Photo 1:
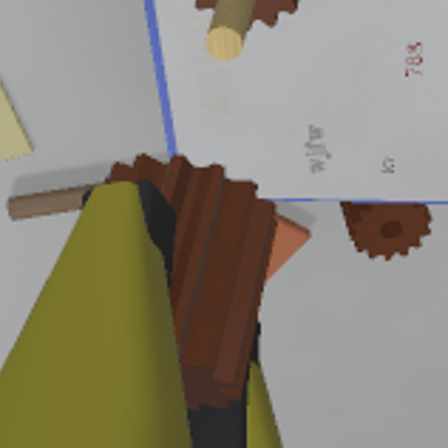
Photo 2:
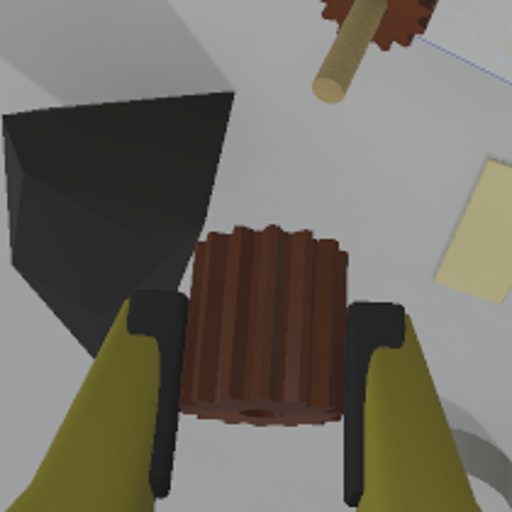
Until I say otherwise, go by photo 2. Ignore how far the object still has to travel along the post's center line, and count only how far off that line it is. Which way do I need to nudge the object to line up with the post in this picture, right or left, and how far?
Left, 3.0 mm
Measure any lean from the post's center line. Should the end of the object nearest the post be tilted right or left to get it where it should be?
right
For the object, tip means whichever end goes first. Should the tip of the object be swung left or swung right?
It should be swung right.
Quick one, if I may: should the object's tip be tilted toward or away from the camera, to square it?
Away
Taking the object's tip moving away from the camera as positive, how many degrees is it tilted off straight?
-7°
